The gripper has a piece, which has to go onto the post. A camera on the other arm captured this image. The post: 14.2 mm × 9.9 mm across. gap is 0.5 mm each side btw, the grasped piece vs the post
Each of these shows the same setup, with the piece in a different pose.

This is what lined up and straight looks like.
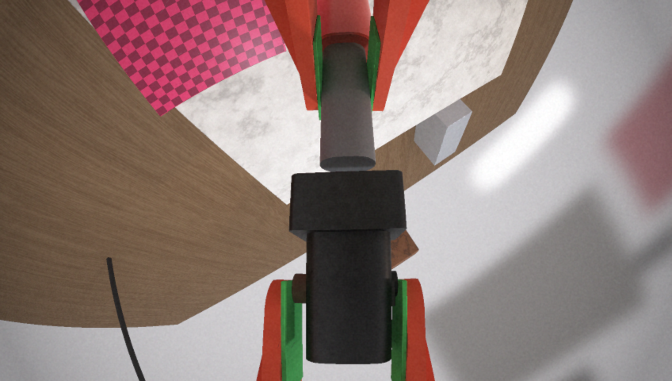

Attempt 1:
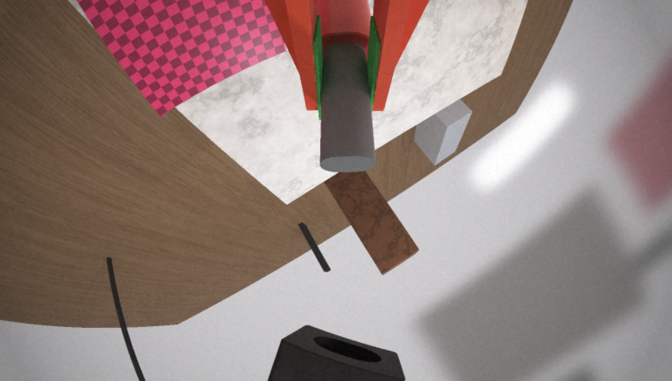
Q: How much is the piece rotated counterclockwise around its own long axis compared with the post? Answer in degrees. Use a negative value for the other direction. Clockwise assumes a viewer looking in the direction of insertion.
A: 3

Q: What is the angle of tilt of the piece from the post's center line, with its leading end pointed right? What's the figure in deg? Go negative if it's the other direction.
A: 18

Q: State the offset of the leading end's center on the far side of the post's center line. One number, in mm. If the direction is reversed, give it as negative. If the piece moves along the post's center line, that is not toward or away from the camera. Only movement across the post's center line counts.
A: -4.6

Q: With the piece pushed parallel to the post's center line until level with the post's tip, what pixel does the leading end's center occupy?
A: (345, 157)

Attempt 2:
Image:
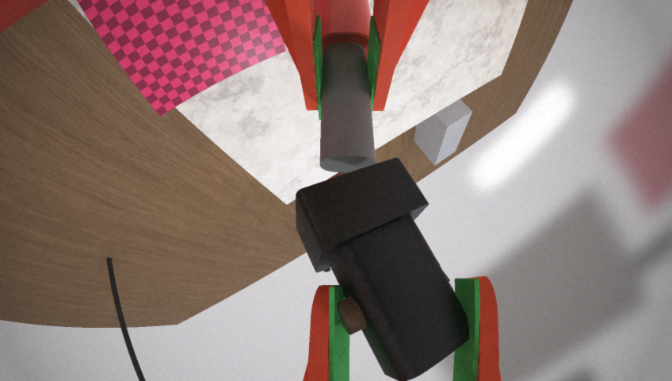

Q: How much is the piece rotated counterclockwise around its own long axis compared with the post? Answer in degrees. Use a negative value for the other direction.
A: -15

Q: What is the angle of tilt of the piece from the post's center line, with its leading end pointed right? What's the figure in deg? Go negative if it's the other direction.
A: -25

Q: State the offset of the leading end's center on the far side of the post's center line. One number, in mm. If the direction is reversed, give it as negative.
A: -3.0

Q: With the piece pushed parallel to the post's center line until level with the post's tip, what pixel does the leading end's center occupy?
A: (343, 159)
